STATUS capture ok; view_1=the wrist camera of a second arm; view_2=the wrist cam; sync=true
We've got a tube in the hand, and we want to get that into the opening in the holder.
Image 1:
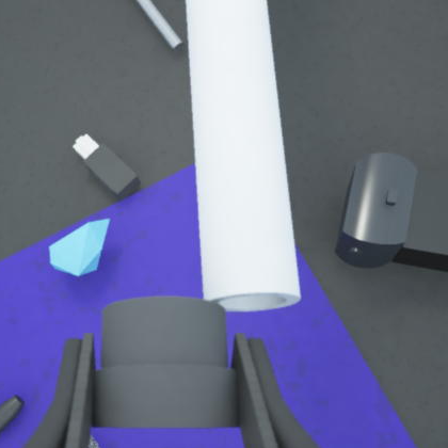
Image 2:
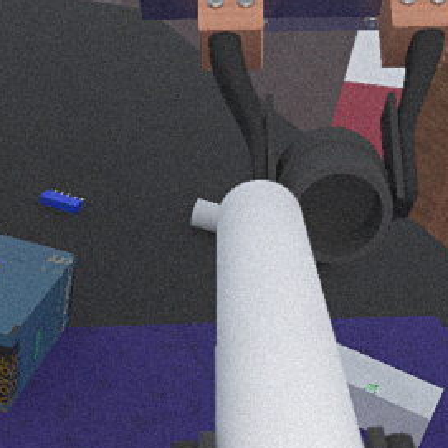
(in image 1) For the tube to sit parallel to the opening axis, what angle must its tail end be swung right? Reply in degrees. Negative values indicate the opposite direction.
1
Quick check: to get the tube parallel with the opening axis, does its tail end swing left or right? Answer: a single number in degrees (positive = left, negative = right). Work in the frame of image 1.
-1
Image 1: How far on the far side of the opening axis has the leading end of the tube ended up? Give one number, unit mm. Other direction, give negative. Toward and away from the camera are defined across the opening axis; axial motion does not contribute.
3
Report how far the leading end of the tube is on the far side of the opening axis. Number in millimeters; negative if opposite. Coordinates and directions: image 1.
3
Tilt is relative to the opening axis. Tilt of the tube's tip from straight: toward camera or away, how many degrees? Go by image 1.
Away, 2°
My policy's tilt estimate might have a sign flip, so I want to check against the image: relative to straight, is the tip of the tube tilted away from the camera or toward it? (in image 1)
The tip is tilted away from the camera.
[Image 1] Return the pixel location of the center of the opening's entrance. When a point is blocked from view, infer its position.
(163, 310)
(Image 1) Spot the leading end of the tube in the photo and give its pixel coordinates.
(251, 302)
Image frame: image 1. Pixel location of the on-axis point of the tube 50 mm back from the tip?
(234, 103)
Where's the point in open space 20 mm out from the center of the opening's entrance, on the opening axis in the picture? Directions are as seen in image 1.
(162, 224)
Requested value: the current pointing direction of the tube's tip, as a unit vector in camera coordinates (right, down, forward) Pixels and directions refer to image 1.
[0.02, 0.96, -0.28]
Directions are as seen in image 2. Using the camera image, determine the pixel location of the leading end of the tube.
(259, 221)
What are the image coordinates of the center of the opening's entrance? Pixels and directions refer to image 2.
(338, 215)
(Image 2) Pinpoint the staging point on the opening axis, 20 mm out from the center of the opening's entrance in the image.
(349, 251)
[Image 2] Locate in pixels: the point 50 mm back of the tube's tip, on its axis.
(272, 322)
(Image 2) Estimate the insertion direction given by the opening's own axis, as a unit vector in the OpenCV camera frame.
[-0.01, -0.51, 0.86]
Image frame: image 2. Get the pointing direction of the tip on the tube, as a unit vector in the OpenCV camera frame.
[-0.04, -0.49, 0.87]
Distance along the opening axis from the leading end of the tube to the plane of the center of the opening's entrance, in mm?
2 mm
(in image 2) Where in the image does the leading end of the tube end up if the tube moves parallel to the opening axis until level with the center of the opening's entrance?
(259, 218)
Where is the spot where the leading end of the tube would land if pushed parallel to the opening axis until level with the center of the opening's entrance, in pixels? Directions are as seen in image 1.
(251, 310)
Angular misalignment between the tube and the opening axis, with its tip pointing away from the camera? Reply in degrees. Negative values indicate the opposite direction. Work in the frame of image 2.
1
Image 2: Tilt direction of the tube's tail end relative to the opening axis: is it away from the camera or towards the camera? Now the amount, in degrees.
towards, 1 degree
